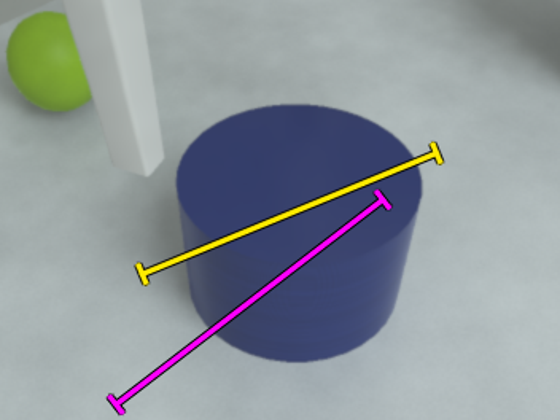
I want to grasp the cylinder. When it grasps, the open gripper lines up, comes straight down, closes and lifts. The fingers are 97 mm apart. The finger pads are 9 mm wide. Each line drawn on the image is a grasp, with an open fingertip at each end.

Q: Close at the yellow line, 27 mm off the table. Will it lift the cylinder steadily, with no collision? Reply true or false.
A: true
